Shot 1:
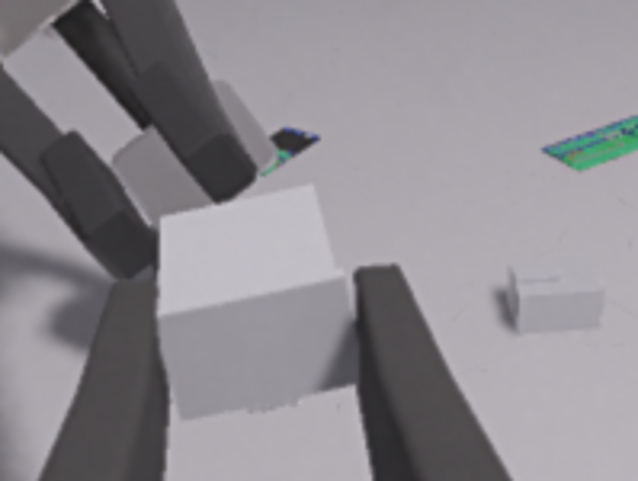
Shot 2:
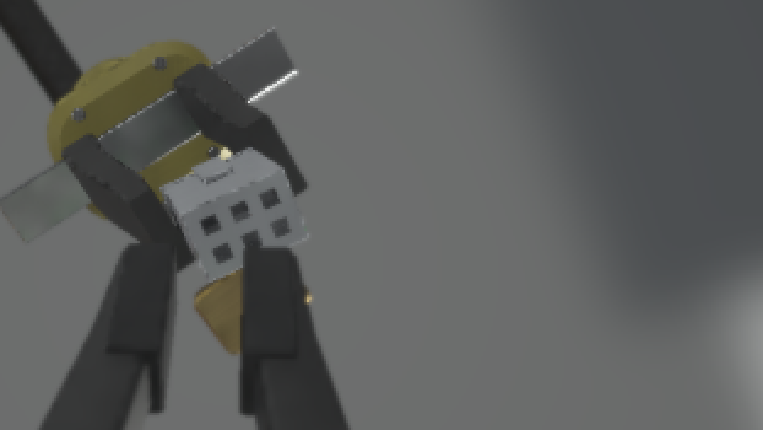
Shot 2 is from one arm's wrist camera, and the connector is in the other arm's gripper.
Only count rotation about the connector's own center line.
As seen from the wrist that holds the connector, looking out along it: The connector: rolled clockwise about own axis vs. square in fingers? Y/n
no
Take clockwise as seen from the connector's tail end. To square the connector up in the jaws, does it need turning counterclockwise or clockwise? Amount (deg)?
clockwise, 9°
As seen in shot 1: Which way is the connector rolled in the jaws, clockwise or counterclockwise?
counterclockwise
